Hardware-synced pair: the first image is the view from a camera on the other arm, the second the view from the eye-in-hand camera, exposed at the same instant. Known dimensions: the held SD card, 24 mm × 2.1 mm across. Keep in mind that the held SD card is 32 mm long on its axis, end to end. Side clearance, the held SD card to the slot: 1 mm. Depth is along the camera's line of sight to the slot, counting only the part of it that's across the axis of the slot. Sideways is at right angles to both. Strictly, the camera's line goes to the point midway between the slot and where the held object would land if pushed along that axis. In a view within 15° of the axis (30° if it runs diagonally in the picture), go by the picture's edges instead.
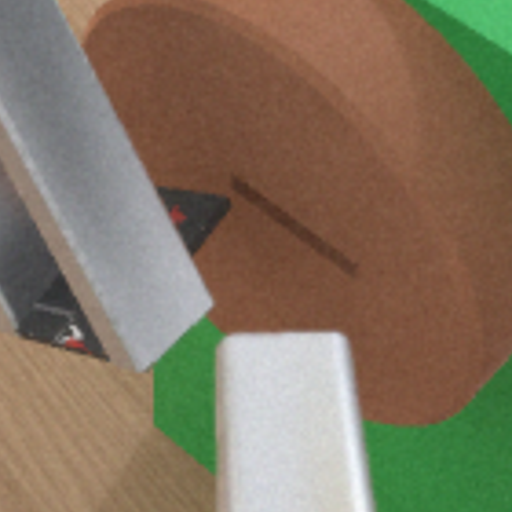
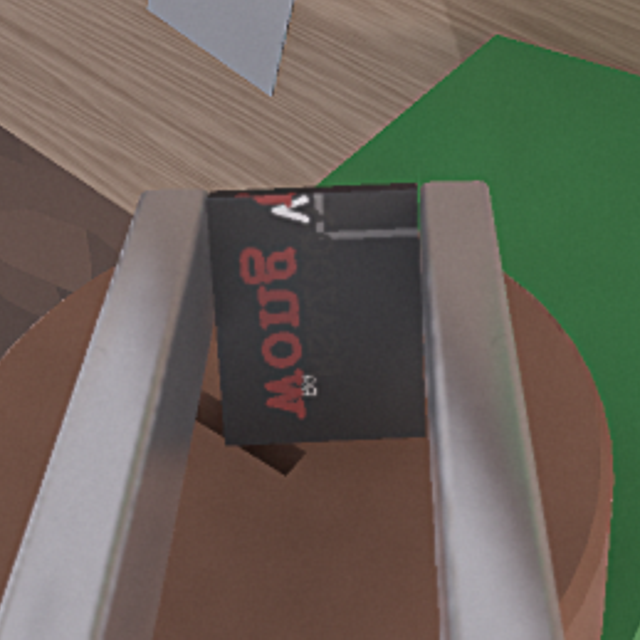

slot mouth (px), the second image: (219, 417)
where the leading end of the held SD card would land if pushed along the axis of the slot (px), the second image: (328, 477)
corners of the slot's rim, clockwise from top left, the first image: (231, 173), (357, 265), (356, 280), (231, 188)

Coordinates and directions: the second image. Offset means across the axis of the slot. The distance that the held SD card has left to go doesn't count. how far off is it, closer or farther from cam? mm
closer, 11.7 mm

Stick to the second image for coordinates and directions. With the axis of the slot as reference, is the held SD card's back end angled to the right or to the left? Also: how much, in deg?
1° right
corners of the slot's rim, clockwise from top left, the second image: (137, 384), (160, 364), (306, 452), (285, 476)
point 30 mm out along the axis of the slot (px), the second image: (199, 228)
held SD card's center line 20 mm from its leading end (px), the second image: (317, 285)
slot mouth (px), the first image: (293, 226)
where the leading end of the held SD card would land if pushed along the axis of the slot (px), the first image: (211, 168)
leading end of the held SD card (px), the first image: (183, 192)

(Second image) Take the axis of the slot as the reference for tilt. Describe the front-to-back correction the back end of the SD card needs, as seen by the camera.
Leaning toward the camera
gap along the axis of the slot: 6.7 mm

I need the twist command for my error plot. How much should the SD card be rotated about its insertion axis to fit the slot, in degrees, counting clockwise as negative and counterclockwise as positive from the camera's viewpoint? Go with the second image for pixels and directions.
-35°

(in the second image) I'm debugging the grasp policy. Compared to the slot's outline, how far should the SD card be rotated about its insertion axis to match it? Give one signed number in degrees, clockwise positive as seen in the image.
35°
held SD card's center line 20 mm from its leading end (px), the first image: (108, 286)
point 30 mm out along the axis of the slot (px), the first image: (164, 348)
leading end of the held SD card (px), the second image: (326, 436)
